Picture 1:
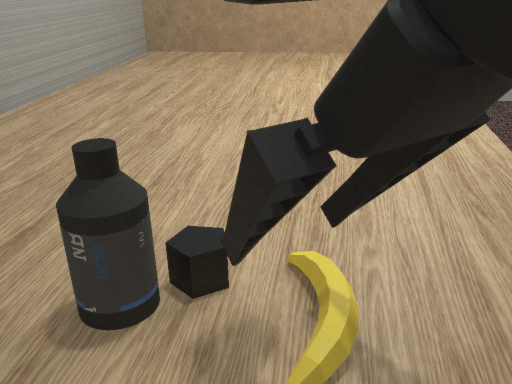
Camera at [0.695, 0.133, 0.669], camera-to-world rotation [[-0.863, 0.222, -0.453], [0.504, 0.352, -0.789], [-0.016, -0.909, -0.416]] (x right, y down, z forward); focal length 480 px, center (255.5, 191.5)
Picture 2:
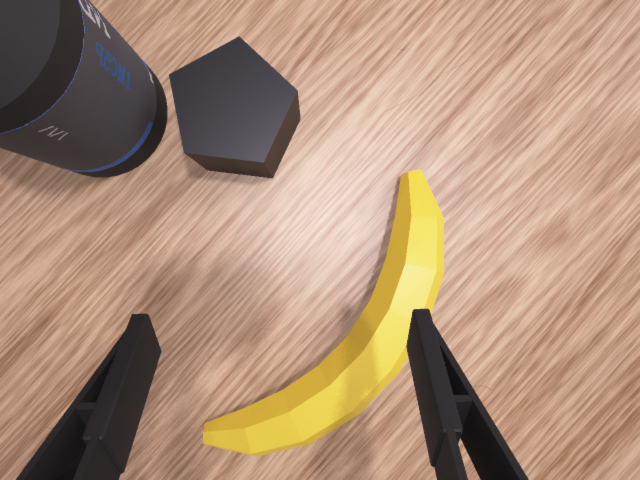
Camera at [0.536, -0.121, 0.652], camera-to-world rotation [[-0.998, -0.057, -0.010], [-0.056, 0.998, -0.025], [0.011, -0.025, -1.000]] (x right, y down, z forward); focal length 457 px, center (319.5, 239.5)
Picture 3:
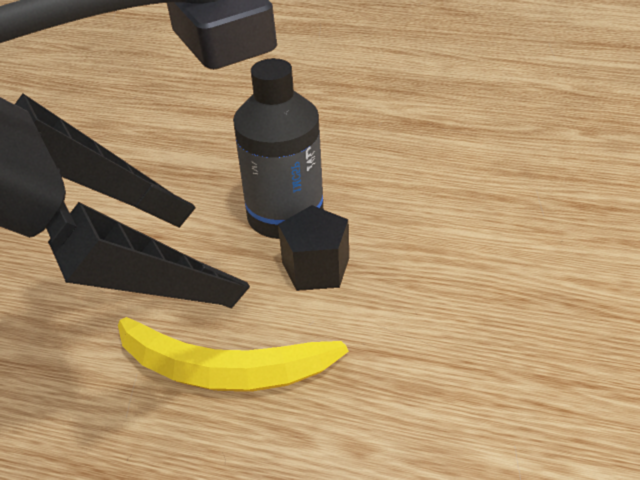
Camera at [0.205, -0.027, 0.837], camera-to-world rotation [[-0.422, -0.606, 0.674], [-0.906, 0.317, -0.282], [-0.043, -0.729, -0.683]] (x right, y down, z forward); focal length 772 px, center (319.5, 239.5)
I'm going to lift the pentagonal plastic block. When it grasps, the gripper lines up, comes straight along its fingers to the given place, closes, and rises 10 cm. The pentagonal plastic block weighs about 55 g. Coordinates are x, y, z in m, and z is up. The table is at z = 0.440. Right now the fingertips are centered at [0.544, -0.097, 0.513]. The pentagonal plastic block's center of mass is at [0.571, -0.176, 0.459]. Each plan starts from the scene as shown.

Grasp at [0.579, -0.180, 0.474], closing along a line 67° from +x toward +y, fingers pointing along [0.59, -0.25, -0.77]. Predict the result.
It's held firmly, and lifts cleanly.

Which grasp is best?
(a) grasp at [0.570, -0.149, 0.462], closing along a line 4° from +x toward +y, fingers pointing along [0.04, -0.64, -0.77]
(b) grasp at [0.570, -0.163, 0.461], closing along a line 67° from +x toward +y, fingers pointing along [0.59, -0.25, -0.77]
(b)

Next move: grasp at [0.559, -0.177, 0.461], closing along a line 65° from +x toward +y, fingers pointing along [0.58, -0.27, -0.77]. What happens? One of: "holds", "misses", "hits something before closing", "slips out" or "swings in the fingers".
holds

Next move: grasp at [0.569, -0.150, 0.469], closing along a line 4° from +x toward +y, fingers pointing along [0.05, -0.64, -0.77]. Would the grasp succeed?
No

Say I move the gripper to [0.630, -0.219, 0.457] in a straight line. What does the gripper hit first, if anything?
The bottle

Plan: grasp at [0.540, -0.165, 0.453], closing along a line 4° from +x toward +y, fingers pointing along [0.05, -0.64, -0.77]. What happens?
A finger hits the pentagonal plastic block on the way in.
